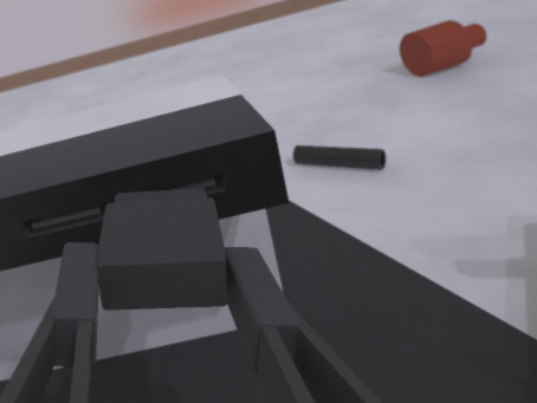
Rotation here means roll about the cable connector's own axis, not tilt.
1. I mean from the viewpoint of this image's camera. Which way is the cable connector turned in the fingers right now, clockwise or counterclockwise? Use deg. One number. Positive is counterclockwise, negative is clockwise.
7
